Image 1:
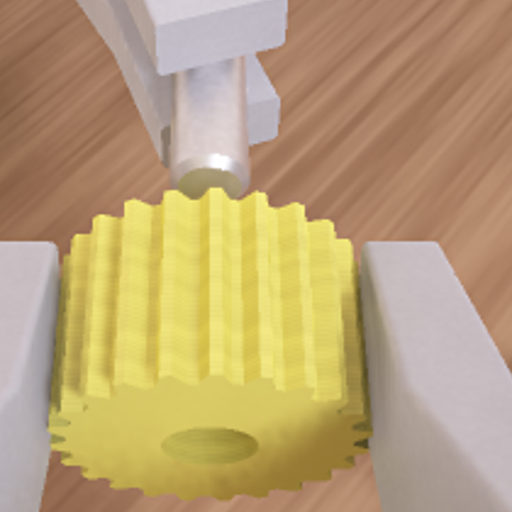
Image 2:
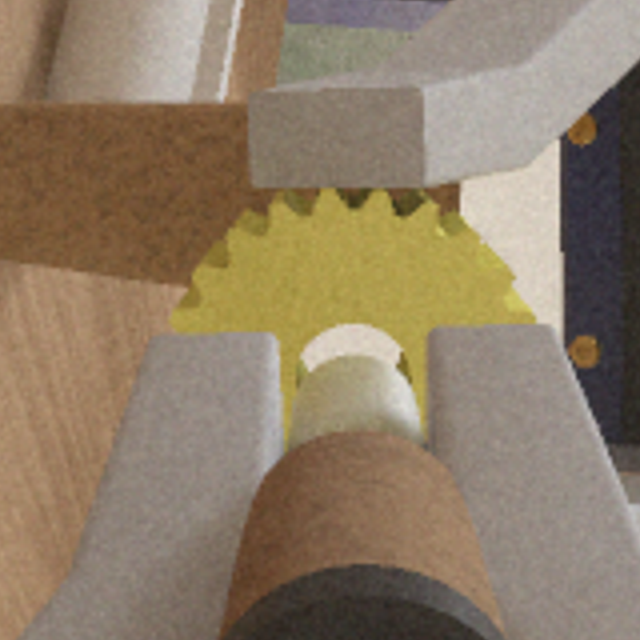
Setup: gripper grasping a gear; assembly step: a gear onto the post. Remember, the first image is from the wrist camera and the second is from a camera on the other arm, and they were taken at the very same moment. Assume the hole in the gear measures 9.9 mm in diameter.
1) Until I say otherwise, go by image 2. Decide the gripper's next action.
It's lined up and straight, so slide it straight on.
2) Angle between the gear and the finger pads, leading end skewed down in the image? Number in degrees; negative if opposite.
-0.2
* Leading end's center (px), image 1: (210, 278)
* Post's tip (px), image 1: (209, 187)
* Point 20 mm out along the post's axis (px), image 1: (209, 335)
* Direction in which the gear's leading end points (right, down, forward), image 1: [0.00, -0.81, 0.58]
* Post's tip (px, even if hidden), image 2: (354, 413)
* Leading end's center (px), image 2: (353, 381)
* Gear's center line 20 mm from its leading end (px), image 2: (351, 344)
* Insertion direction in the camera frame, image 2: [0.00, 0.13, -0.99]
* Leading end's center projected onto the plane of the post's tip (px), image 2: (354, 412)
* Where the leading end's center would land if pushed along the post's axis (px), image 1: (210, 187)
